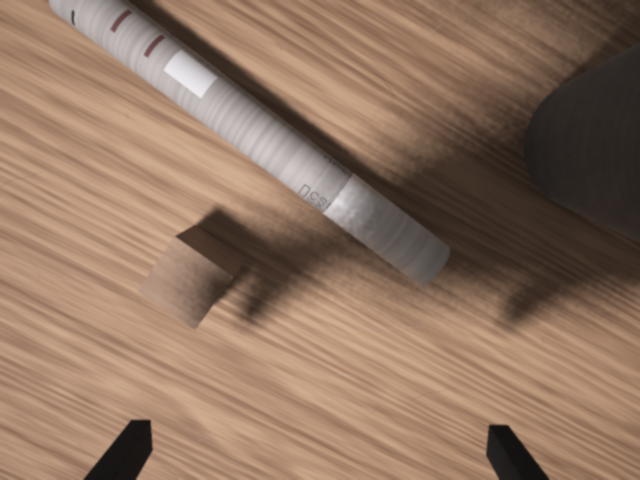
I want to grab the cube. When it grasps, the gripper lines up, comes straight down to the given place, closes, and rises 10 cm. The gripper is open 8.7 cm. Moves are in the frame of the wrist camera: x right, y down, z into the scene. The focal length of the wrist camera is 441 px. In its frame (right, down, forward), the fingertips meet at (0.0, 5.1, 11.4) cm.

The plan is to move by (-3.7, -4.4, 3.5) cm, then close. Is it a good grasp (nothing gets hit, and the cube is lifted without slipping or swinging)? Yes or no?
Yes

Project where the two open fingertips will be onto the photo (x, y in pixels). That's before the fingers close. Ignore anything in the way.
(81, 258) and (337, 262)

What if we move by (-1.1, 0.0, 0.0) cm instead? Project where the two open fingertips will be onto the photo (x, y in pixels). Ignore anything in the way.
(111, 435) and (446, 440)

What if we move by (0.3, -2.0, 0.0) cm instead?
(162, 358) and (497, 363)

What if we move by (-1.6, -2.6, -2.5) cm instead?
(26, 361) and (454, 367)
